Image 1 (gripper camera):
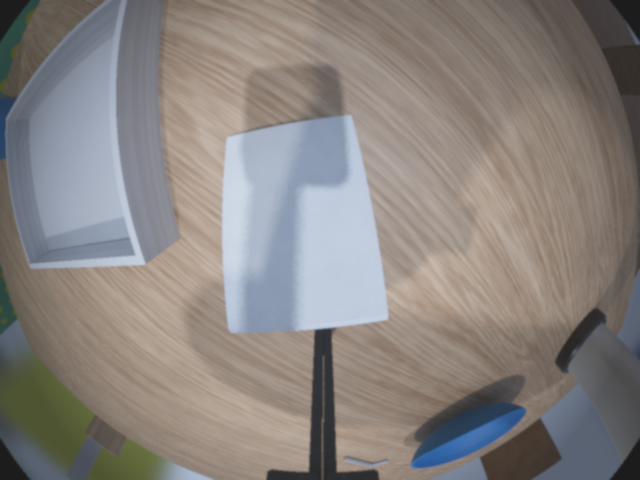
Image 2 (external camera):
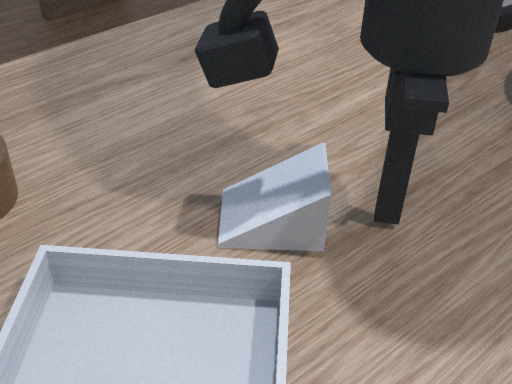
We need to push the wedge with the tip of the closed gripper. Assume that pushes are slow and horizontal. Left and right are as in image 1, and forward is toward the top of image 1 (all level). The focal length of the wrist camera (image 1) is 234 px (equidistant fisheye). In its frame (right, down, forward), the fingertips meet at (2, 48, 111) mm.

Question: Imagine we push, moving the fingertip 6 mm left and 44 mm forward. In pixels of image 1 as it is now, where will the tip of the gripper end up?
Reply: (308, 257)

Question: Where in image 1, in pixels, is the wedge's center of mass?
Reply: (300, 230)

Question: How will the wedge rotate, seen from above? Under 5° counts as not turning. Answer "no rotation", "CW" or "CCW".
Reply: no rotation

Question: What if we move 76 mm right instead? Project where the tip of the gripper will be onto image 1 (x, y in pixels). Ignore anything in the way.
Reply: (457, 325)

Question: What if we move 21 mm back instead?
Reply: (322, 361)

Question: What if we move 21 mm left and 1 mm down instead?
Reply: (282, 333)

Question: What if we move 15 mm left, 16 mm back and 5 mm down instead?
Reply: (296, 349)

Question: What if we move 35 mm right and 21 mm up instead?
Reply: (401, 364)
